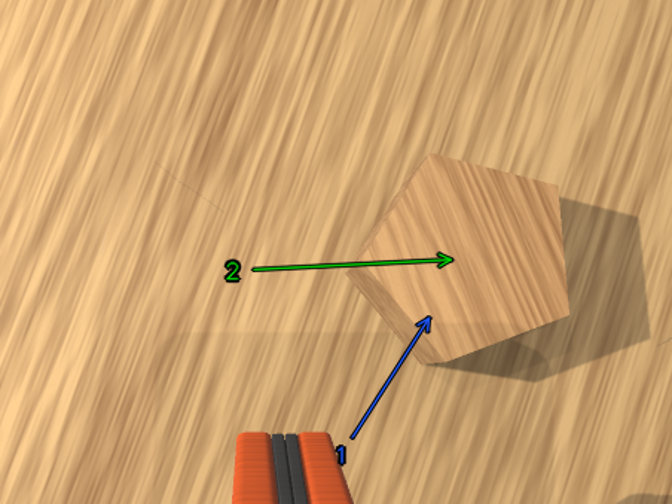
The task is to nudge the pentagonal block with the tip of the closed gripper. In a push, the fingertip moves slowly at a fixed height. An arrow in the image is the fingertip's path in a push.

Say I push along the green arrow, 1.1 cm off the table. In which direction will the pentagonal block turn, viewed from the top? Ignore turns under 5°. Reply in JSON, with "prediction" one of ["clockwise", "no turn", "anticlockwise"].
{"prediction": "no turn"}
